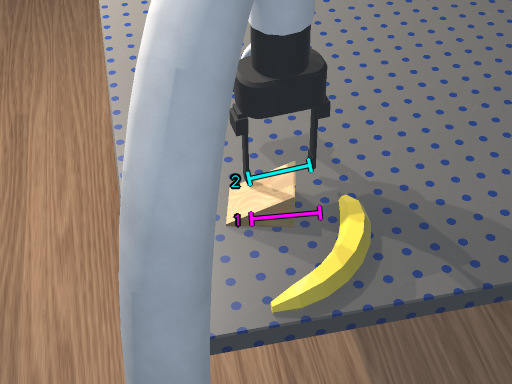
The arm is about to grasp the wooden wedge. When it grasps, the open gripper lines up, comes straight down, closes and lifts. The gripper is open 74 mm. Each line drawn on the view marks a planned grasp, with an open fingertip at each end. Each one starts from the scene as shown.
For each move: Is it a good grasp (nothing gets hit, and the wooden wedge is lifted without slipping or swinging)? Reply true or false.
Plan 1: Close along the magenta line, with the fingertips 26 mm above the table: false
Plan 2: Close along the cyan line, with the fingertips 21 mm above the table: false
